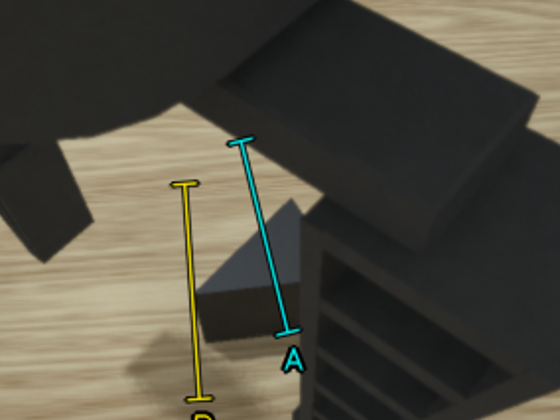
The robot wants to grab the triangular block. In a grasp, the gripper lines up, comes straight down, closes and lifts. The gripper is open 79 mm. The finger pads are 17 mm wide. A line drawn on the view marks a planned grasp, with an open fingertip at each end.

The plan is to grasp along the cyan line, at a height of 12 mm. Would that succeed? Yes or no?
Yes
